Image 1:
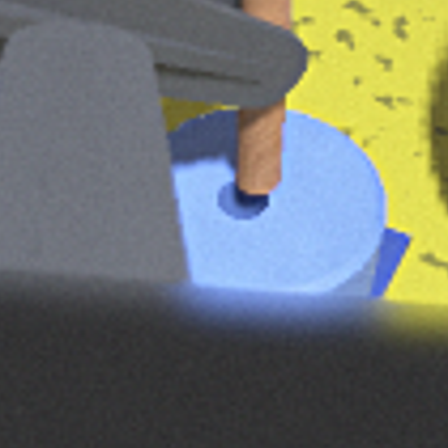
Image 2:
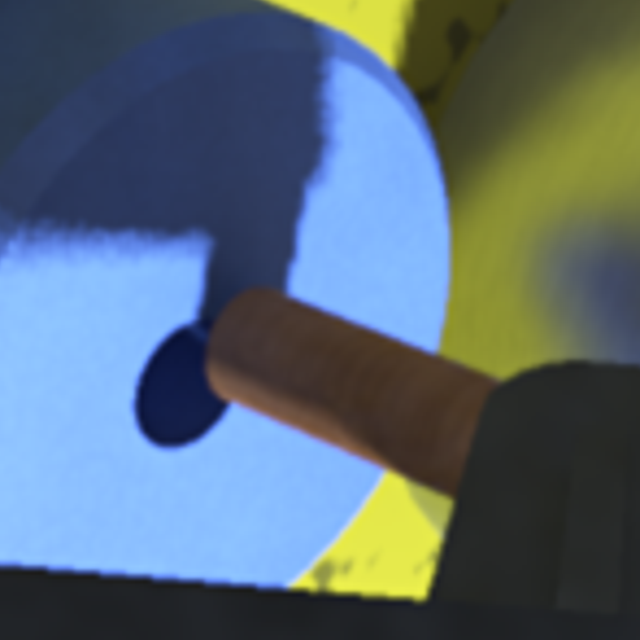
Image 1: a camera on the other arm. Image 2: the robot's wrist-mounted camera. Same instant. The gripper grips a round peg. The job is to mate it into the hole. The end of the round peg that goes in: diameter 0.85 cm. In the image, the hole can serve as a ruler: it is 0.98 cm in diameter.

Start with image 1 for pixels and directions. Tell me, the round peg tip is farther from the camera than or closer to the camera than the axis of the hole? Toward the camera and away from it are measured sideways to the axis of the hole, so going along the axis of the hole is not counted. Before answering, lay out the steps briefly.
Image 1: tip at (258, 178), hole at (242, 199)
Image 2: tip at (251, 345), hole at (189, 384)
Let g be the gap along the axis, d the offset away from image 1's camera, and s the offset to the right in image 1
s ≈ 2.7 mm
In image 1 it looks 4.1 mm out along the axis: 0.64 g + 0.77 d - 0.01 s = 4.1
In image 2 it looks 2.3 mm out along the axis: 0.75 g - 0.11 d + 0.66 s = 2.3
Solving: g = 1.3 mm, d = 4.3 mm
So: Farther
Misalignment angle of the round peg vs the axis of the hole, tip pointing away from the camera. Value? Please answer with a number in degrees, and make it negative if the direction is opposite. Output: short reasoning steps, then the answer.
If it were straight, the round peg would be seen about 41° from end-on
It's seen about 45° from end-on
Its tail end leans 45 - 41 = 4° farther from the camera, so its tip points closer to the camera
So: -4
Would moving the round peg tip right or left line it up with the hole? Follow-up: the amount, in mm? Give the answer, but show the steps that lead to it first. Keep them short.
Tip at (258, 178), hole at (242, 199)
Gap along the axis ≈ 1.4 mm
Pushed straight in, it lands at (257, 183)
Its miss has a component of 14.1 px right
Scale that way ≈ 5.3 px/mm
Offset = 14.1 / 5.3 = 2.7 mm
So: 2.7 mm left
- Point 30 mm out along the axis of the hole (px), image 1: (247, 86)
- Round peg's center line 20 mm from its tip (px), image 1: (262, 99)
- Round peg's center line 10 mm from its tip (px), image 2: (355, 388)
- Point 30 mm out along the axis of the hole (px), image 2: (509, 564)
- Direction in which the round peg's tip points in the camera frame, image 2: [-0.81, -0.34, 0.48]
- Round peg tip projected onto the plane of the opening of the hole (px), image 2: (237, 337)
